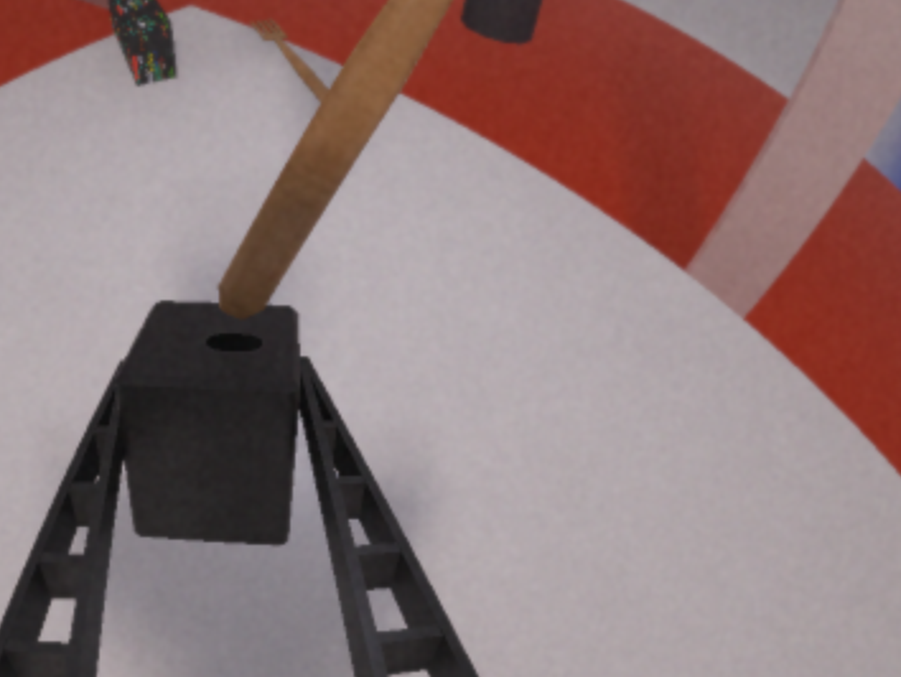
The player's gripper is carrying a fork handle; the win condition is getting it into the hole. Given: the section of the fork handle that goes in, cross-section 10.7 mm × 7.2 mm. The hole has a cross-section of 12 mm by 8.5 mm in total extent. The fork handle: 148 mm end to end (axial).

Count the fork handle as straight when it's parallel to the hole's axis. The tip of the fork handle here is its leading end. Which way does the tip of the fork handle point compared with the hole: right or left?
Left

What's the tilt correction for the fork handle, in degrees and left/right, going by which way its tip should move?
24.7° right

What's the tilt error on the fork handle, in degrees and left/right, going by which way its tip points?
24.7° left

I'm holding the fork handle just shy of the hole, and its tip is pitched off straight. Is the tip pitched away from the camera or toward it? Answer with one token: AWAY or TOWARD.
AWAY

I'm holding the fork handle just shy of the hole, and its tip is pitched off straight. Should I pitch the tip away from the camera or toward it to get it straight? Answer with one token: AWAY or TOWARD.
TOWARD

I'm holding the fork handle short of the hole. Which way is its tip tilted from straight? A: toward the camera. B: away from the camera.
B
